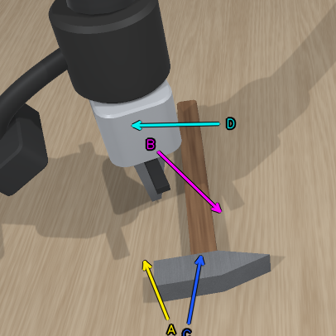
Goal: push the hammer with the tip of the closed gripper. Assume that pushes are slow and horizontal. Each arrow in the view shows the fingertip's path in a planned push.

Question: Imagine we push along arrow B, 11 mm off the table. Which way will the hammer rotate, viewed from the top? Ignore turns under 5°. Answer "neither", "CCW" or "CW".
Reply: CW
